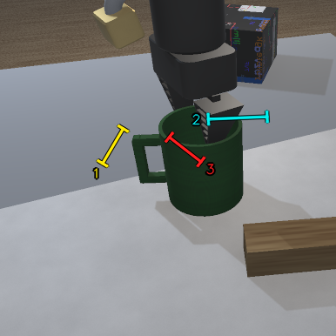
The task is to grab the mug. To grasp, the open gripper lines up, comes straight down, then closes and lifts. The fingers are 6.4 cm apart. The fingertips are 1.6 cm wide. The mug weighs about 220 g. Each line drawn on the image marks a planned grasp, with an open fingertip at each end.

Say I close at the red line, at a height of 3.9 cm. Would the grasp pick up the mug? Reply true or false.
true
